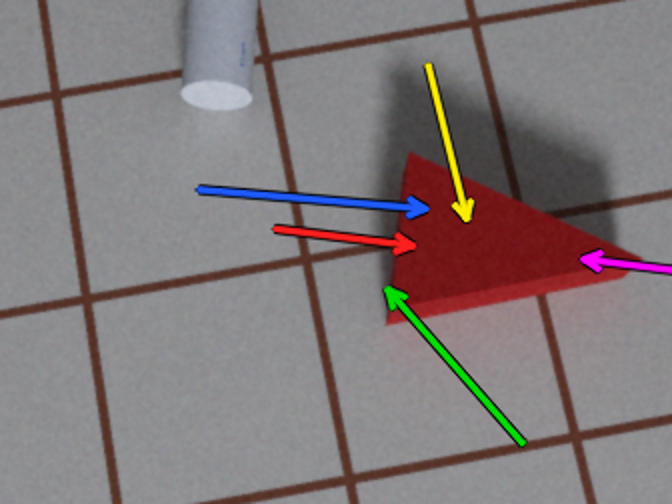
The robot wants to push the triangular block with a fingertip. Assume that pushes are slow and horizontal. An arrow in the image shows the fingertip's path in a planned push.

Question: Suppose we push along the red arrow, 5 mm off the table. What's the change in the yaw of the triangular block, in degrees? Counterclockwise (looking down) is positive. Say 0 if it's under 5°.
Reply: 0
